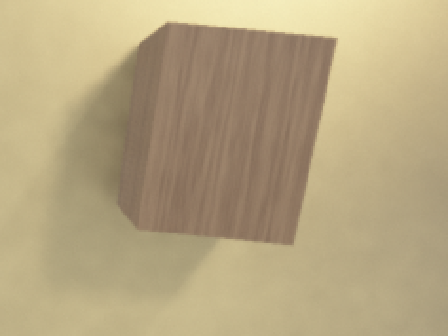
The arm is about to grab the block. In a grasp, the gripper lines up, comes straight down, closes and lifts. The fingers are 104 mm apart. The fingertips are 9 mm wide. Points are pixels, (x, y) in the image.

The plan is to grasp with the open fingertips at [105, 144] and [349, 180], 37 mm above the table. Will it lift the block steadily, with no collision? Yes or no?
Yes
